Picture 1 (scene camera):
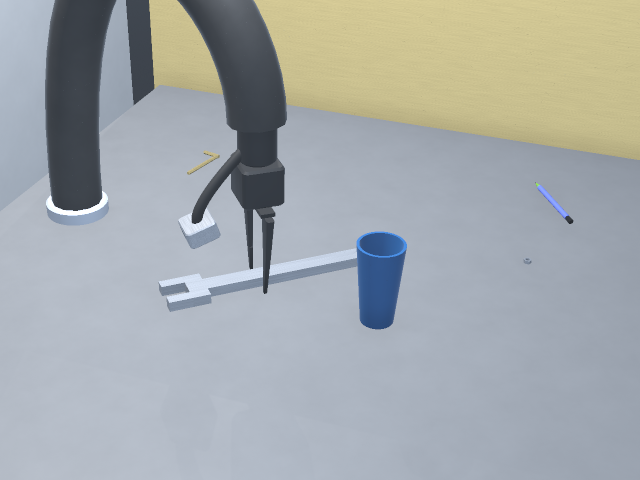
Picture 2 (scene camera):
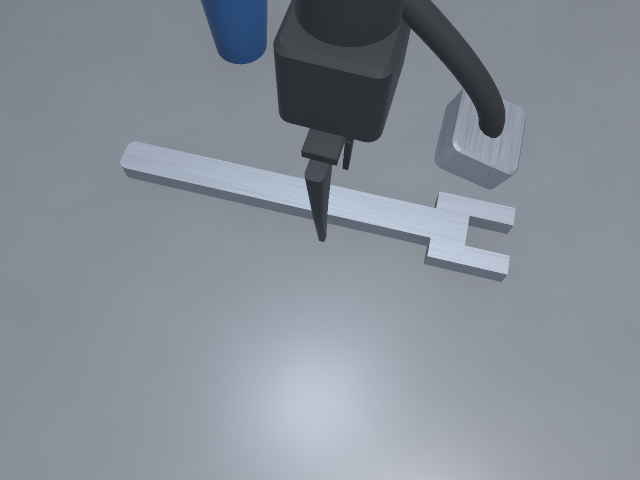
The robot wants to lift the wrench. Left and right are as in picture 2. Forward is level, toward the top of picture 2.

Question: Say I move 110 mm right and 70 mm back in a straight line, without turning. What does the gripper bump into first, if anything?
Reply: The wrench
